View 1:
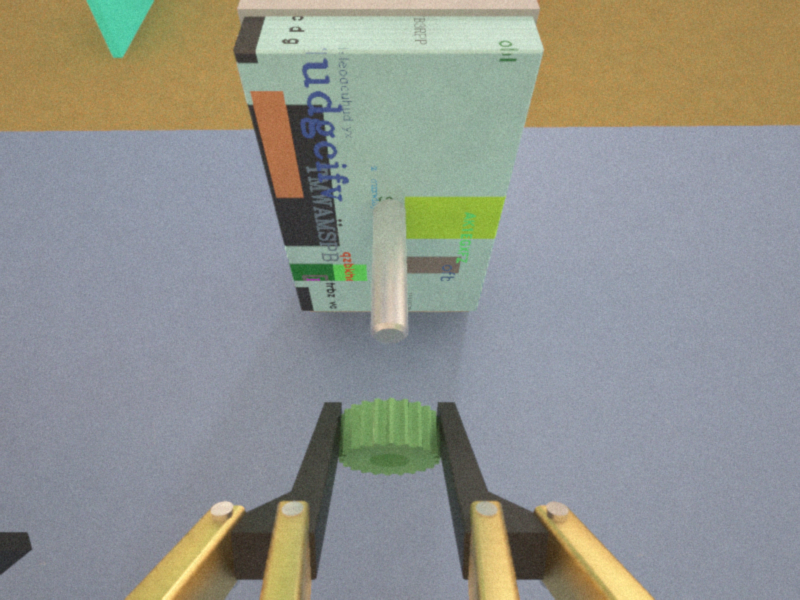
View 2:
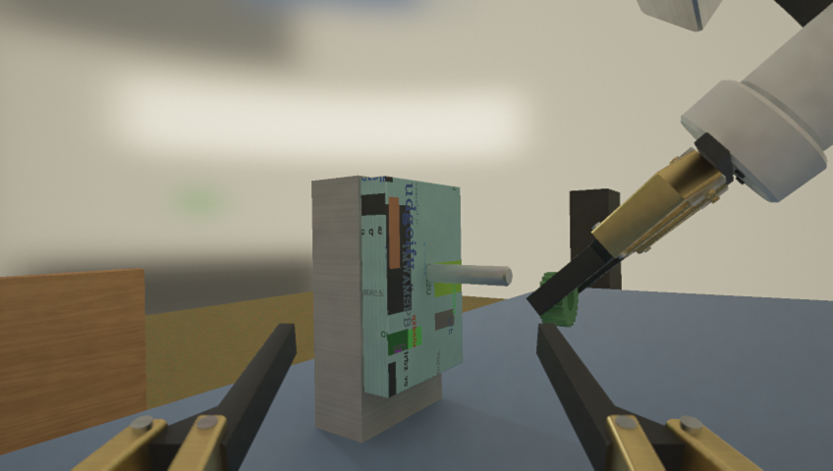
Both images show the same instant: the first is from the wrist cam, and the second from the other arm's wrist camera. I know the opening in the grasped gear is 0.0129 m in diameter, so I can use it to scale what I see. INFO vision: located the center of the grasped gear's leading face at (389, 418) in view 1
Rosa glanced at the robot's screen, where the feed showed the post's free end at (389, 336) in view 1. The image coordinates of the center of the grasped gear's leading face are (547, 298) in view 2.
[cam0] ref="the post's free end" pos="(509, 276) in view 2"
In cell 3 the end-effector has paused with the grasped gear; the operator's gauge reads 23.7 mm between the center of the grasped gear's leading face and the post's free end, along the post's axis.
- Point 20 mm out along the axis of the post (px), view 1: (389, 391)
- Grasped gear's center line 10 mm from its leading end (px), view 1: (389, 448)
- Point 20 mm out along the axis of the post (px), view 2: (540, 277)
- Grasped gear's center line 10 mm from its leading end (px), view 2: (564, 299)
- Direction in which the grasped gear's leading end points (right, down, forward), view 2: [-0.81, 0.02, 0.58]
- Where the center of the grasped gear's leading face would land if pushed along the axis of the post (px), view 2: (509, 295)
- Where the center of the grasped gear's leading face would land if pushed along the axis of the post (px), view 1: (389, 354)

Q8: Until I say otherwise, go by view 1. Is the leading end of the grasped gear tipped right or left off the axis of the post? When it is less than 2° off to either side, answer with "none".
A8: none

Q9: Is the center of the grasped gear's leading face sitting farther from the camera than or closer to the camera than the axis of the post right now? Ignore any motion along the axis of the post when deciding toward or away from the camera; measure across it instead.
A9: Farther

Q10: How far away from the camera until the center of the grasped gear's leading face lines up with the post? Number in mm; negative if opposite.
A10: -12

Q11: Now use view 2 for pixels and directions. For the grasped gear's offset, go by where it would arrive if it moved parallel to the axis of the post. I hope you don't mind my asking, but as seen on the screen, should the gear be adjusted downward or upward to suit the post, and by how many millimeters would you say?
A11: Upward, 12 mm

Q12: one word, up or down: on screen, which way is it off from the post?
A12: down

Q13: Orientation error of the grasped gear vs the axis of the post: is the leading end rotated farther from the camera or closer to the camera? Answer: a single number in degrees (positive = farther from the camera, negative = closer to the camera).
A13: 0
